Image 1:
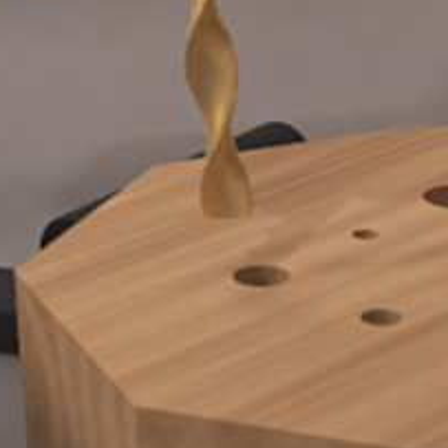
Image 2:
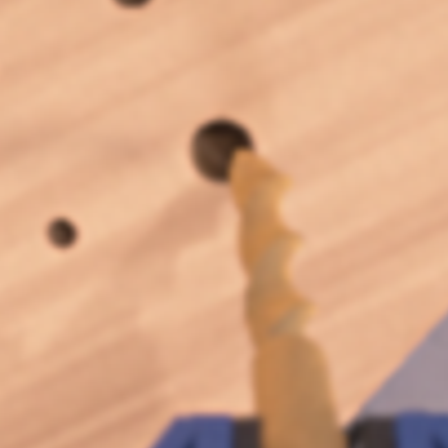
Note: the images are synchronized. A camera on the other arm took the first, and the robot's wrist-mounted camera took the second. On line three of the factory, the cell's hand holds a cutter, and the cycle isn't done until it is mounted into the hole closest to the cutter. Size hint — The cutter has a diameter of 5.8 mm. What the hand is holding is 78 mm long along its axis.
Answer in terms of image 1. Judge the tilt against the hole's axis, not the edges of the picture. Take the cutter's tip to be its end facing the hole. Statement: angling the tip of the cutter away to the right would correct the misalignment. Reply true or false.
false
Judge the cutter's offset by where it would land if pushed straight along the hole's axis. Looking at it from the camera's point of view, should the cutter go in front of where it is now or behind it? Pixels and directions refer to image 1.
behind
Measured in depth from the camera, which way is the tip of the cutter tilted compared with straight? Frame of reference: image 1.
Toward the camera
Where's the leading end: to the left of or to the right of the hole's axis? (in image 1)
left
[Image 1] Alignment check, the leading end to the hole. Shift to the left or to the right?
right
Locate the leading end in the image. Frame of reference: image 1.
[228, 215]
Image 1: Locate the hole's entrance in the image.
[261, 275]
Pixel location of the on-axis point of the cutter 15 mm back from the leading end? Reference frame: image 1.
[212, 81]
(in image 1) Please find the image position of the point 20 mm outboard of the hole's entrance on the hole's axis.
[259, 104]
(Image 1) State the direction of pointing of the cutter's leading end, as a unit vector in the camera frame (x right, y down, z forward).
[0.12, 0.91, 0.39]
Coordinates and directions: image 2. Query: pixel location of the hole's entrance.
[222, 151]
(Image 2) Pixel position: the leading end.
[260, 171]
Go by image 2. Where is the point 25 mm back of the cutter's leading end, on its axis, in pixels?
[275, 273]
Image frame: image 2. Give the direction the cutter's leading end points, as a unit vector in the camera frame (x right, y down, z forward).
[-0.08, -0.45, 0.89]
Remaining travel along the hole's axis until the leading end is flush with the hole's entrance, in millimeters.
7.8 mm
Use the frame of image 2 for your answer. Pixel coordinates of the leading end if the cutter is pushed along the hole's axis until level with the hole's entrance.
[262, 151]
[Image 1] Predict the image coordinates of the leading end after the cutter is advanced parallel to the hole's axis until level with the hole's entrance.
[229, 280]
